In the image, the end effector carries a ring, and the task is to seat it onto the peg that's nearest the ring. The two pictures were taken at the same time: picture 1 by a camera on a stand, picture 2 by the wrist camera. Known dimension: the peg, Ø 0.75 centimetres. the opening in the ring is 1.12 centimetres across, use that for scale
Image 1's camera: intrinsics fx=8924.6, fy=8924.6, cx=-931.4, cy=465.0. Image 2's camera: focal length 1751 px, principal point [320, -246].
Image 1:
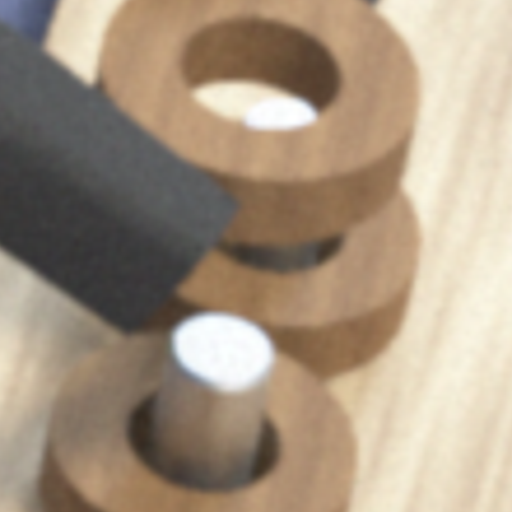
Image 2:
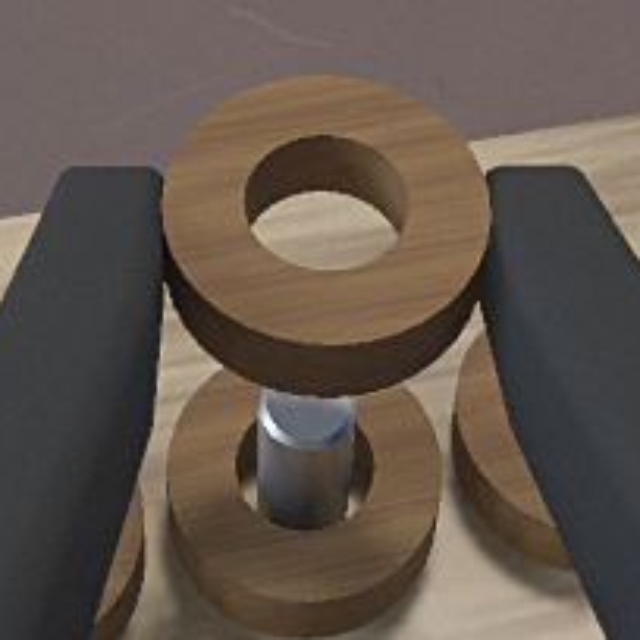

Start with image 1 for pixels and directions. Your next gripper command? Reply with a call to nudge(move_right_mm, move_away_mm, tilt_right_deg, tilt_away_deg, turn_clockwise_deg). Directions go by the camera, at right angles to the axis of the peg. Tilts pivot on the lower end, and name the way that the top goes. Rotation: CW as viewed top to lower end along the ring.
nudge(1.3, 0.1, 0, 0, 0)
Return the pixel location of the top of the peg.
[222, 348]
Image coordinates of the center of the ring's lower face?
[247, 137]
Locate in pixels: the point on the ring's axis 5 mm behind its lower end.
[258, 84]
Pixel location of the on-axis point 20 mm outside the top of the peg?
[265, 139]
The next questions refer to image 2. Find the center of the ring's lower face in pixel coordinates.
[323, 256]
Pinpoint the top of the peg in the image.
[308, 401]
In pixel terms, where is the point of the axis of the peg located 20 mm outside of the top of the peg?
[316, 242]
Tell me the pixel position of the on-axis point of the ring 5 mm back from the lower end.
[325, 211]
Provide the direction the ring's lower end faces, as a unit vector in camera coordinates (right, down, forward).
[-0.03, 0.79, 0.61]
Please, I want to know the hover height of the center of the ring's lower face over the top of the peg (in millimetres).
19.9 mm
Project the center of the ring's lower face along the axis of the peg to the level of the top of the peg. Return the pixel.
[314, 416]
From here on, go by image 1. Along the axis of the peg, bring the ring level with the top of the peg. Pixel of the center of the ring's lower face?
[204, 345]
